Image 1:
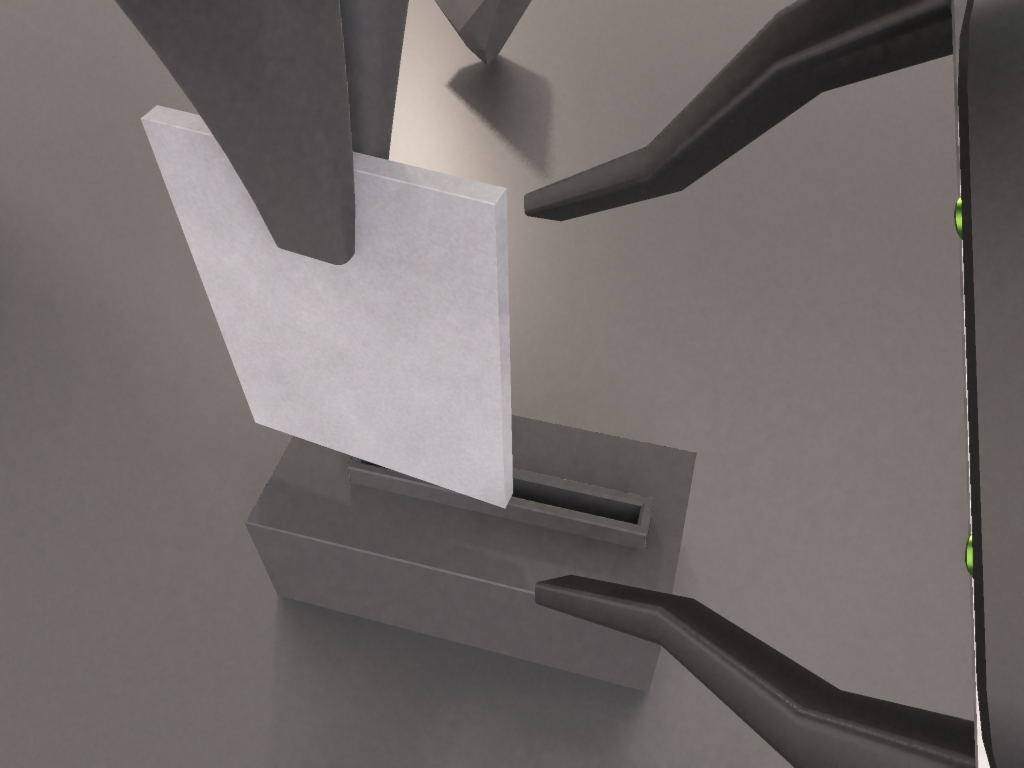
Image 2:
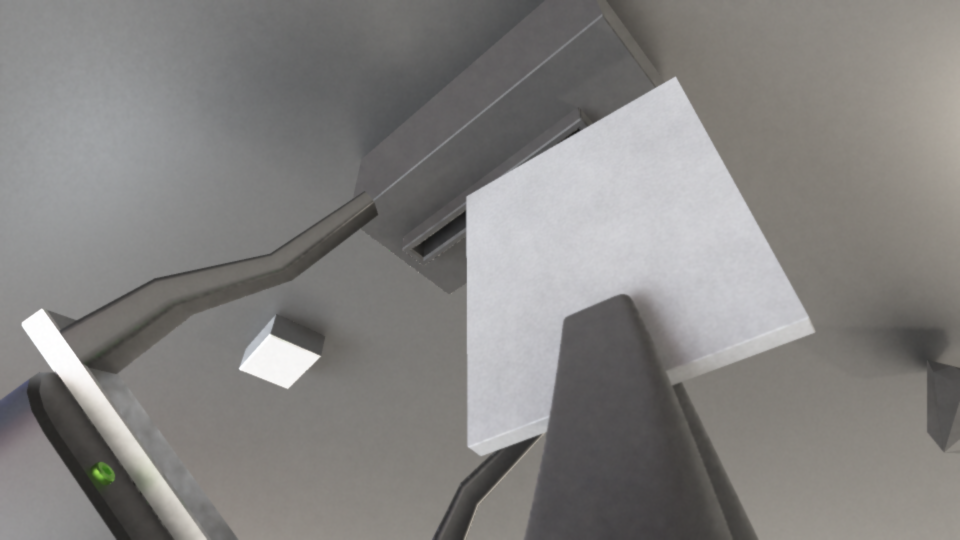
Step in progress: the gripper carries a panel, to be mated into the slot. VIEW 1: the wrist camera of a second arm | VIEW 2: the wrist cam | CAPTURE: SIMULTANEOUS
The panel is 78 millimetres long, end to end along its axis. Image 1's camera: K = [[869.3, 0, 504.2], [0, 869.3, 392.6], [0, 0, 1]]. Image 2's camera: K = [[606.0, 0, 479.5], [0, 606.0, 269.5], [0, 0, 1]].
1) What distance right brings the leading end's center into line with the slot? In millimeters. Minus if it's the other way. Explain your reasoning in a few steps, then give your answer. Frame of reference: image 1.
Leading end at x=379, y=457, slot at x=497, y=482
Gap along the axis ≈ 2.1 mm
Pushed straight in, it lands at x=380, y=462
Its miss has a component of 113.0 px left
Scale that way ≈ 4.58 px/mm
Offset = 113.0 / 4.58 = 24.7 mm
So: 24.7
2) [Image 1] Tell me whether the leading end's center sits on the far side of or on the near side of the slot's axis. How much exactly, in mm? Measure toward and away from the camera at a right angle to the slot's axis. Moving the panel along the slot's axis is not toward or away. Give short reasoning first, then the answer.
Image 1: leading end at x=379, y=457, slot at x=497, y=482
Image 2: leading end at x=567, y=146, slot at x=494, y=199
Let g be the gap along the axis, d the offset away from image 1's camera, and s the offset to the right in image 1
s ≈ -24.7 mm
In image 1 it looks 6.7 mm out along the axis: 0.57 g + 0.81 d + 0.09 s = 6.7
In image 2 it looks 19.8 mm across the axis (right is positive): 0.89 d - 0.46 s = 19.8
Solving: g = 2.2 mm, d = 9.5 mm
So: far side, 9.5 mm
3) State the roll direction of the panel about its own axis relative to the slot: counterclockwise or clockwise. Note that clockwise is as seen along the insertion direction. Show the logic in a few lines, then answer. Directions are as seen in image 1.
Across its leading end, its midline runs from x=260, y=416 to x=509, y=501
Matched to the slot, that would run from x=252, y=428 to x=515, y=487
So it's rolled about 7° clockwise
So: clockwise
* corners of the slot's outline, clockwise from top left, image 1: x=367, y=444, x=641, y=504, x=637, y=523, x=359, y=460
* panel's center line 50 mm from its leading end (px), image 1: x=343, y=287
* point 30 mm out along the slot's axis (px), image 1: x=493, y=391
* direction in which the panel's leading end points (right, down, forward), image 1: [0.02, 0.65, 0.76]
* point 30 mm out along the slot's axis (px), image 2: x=498, y=272
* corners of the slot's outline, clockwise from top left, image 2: x=412, y=250, x=579, y=129, x=589, y=141, x=423, y=258
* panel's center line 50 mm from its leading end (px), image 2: x=597, y=280
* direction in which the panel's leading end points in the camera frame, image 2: [-0.02, -0.69, 0.72]
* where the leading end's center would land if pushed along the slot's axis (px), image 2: x=566, y=142
